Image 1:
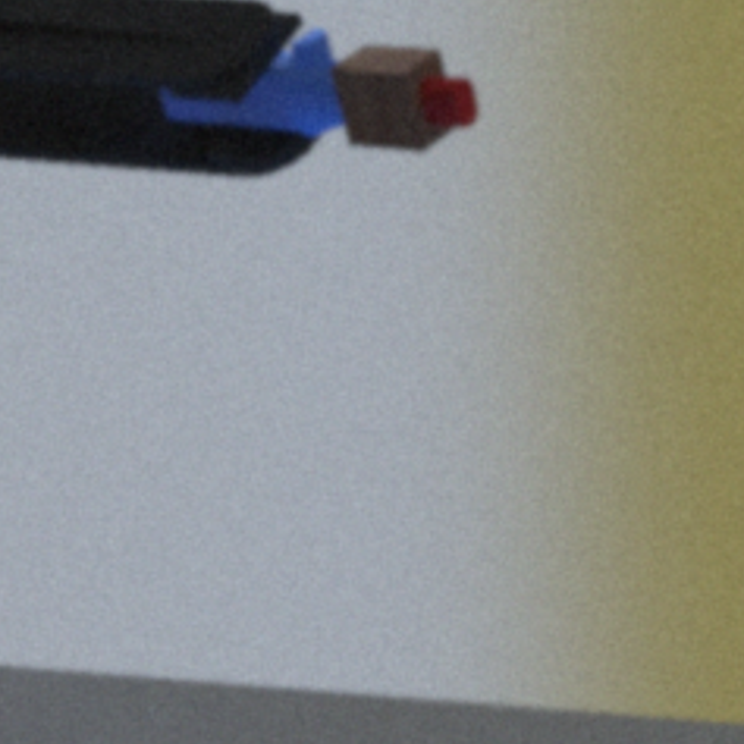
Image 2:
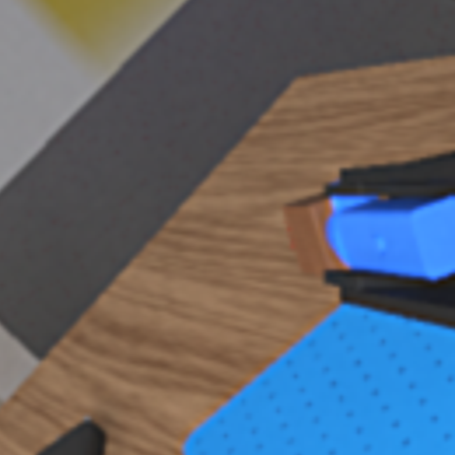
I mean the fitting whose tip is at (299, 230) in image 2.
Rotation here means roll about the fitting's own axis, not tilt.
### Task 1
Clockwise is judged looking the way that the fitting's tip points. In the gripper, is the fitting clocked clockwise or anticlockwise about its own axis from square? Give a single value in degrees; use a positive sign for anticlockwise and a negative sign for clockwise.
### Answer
18
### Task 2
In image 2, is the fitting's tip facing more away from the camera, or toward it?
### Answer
Away
